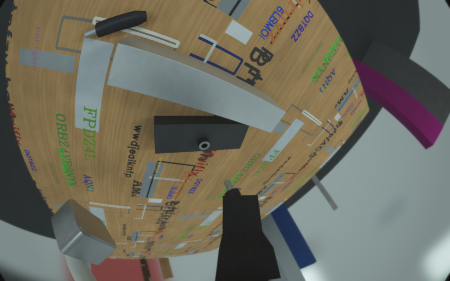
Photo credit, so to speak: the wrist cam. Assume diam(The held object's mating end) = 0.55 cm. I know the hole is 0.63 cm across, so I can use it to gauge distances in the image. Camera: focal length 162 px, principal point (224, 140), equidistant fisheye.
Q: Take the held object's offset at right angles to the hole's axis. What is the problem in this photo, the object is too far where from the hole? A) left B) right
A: B
